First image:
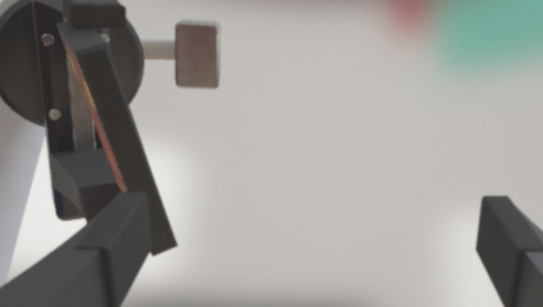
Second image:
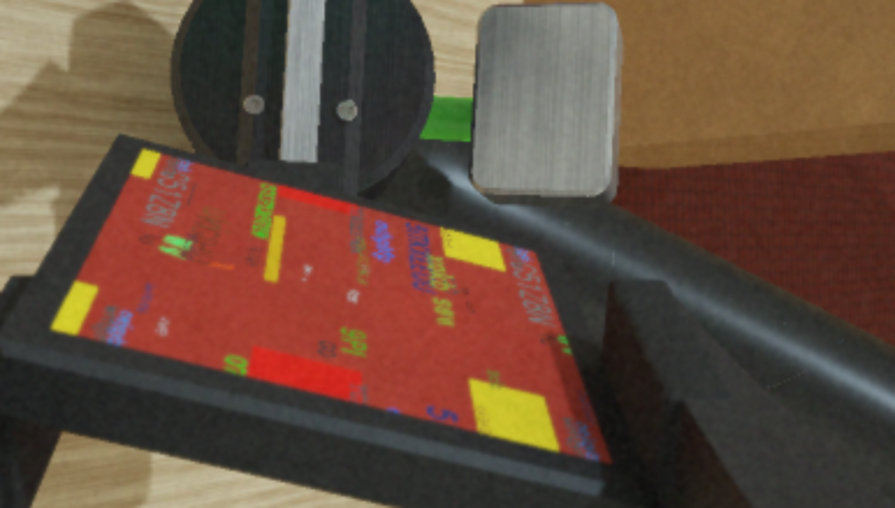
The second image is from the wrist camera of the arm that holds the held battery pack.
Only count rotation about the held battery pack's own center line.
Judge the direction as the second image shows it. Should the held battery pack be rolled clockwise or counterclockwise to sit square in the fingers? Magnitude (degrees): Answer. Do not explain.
Counterclockwise, 15.1°

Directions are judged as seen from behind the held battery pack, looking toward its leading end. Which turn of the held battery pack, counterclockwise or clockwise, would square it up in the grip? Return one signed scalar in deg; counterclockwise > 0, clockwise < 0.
+15.1

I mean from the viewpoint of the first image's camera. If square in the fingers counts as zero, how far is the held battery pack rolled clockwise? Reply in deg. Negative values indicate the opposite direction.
-15.1
